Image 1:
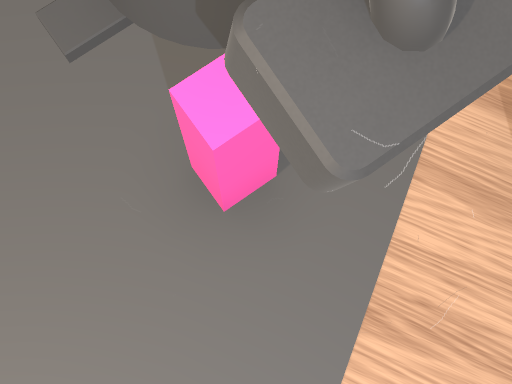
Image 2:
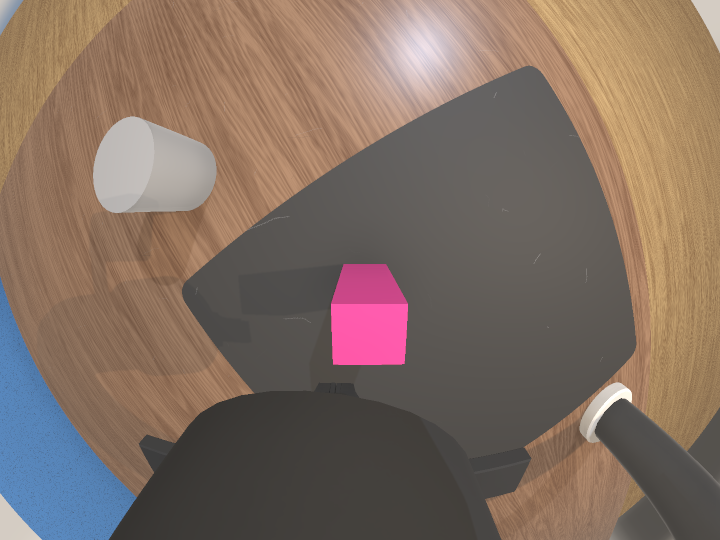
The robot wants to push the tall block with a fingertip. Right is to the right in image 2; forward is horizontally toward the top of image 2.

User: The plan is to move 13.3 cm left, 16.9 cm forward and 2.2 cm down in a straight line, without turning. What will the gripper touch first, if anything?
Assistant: Nothing
